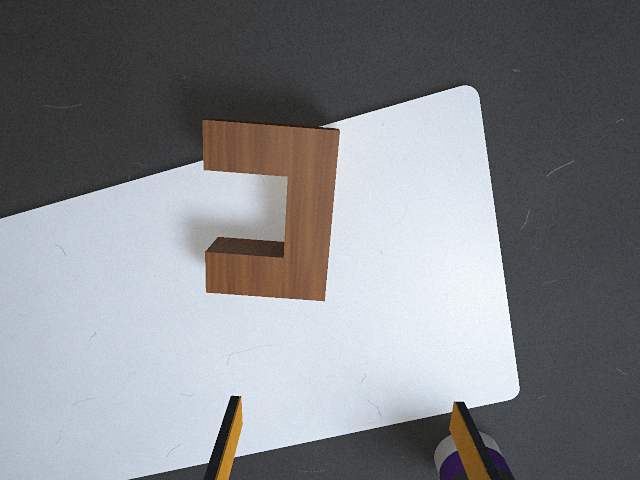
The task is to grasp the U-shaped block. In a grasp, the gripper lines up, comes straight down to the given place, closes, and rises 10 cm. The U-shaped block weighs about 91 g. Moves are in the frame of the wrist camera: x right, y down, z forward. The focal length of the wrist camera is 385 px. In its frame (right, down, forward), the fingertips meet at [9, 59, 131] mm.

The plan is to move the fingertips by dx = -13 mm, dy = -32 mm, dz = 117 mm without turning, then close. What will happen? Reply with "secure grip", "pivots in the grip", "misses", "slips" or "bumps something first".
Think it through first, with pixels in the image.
Open fingertips: [258, 280] and [368, 283]
Their height above the table: 15 mm
Way in: a finger hits the U-shaped block at [254, 296].
Answer: bumps something first
